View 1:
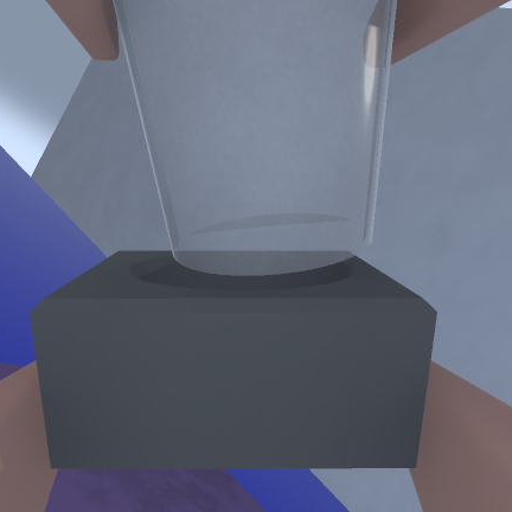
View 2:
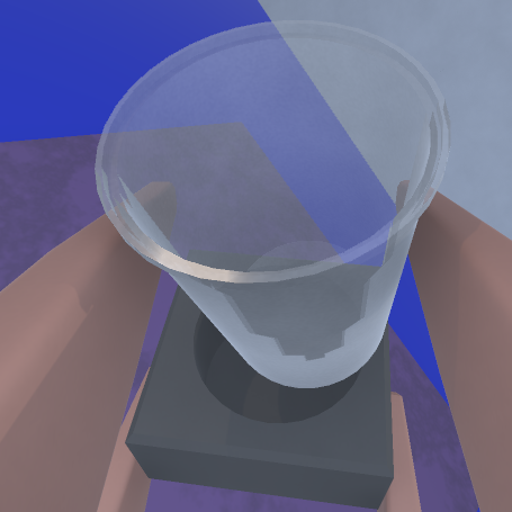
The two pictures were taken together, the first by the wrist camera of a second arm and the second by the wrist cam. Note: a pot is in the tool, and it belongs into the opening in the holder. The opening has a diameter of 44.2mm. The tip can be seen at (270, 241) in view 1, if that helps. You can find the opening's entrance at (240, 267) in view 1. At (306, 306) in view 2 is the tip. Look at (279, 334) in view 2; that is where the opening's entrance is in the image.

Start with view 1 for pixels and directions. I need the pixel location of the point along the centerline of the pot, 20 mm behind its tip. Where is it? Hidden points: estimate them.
(263, 136)

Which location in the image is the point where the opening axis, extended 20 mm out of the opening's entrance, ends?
(240, 158)

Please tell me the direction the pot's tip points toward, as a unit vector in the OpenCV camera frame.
[0.10, 0.87, 0.47]

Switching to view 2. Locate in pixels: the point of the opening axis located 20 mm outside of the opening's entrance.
(278, 289)

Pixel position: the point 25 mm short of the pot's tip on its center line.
(296, 259)

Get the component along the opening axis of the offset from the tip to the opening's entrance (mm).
4.3 mm

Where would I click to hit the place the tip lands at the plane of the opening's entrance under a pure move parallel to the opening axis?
(306, 315)

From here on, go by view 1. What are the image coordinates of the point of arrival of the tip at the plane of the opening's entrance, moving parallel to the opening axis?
(270, 262)

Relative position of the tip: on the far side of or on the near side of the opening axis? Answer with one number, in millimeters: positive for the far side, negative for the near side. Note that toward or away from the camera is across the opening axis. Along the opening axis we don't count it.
6.5

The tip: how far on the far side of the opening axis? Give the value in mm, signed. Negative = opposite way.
6.5

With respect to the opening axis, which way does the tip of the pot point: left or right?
Right

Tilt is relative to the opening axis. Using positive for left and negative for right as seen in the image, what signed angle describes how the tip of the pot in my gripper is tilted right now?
-5°

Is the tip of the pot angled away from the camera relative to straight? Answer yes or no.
yes

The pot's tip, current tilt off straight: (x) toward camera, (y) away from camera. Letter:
y

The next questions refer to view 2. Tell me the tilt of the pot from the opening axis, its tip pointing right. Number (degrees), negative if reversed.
7

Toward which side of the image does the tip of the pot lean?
Right
